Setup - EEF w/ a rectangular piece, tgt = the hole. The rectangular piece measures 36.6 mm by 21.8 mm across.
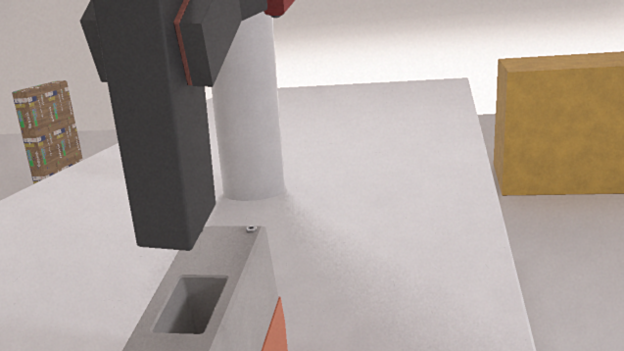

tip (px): [178, 225]
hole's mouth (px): [190, 302]
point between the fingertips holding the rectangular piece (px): [148, 54]
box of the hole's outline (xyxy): [150, 275, 227, 332]
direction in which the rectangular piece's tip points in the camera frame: [0.01, 0.81, 0.59]
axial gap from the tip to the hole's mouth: 33.6 mm
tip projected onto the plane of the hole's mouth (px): [196, 292]
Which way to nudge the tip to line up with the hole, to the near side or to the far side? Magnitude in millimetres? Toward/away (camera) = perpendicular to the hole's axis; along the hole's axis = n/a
near side, 6.2 mm
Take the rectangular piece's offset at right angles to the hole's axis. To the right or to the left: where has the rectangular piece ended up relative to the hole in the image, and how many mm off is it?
To the right, 3.6 mm
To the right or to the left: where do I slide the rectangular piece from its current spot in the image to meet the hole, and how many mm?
To the left, 3.6 mm
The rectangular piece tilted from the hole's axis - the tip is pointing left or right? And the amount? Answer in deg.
left, 6.5°
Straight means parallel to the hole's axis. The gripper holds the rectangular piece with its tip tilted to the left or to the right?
The tip is tilted to the left.
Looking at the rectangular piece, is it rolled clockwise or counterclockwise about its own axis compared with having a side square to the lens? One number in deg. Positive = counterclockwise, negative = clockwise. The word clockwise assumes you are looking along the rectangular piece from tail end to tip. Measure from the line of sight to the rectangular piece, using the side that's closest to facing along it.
-21.2
